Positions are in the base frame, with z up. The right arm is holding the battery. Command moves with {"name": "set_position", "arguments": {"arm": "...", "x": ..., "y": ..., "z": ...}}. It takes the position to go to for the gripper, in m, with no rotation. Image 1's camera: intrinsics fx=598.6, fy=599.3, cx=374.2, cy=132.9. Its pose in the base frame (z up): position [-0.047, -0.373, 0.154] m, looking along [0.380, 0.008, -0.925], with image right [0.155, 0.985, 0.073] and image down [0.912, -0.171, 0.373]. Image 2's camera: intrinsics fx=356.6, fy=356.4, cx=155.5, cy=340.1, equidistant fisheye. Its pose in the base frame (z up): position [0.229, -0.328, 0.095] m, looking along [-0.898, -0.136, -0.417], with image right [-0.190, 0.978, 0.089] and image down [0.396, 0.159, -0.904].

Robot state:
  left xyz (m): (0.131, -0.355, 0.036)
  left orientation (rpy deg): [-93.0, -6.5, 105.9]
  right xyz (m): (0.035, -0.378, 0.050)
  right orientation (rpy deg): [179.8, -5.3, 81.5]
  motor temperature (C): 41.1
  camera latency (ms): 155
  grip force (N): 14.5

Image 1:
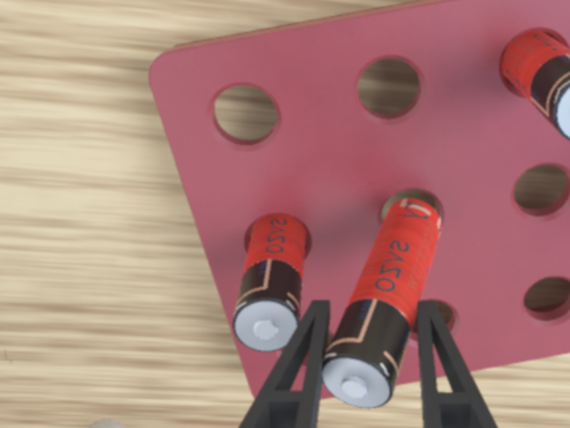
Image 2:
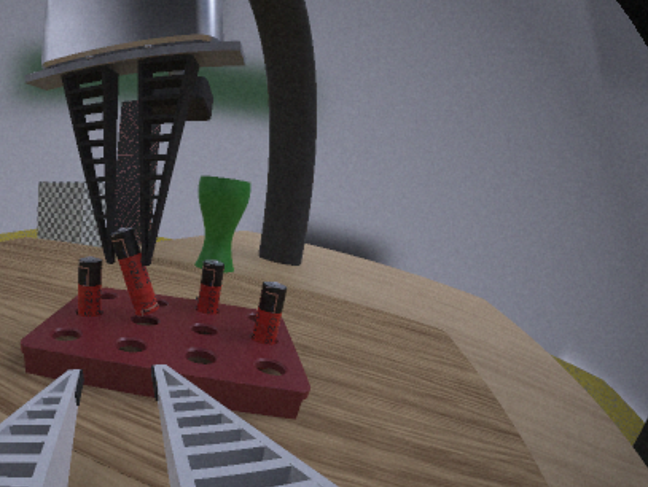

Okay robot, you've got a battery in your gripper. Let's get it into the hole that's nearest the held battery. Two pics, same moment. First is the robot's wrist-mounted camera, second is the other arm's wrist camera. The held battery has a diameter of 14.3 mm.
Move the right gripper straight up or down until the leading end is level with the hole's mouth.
{"name": "set_position", "arguments": {"arm": "right", "x": 0.035, "y": -0.378, "z": 0.045}}

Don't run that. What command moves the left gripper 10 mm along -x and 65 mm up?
{"name": "set_position", "arguments": {"arm": "left", "x": 0.121, "y": -0.355, "z": 0.101}}
